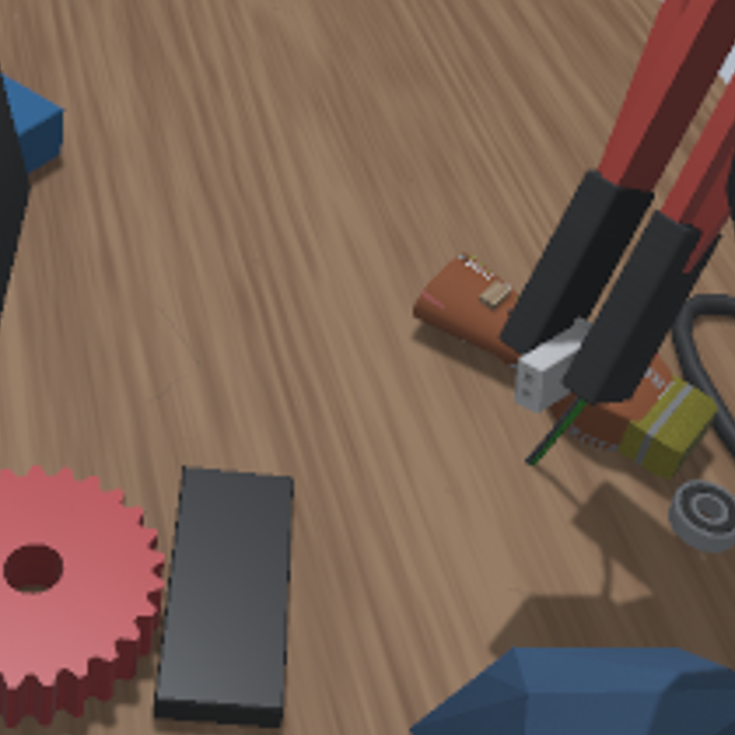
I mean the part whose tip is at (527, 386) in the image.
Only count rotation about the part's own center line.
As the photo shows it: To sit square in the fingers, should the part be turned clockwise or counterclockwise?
clockwise
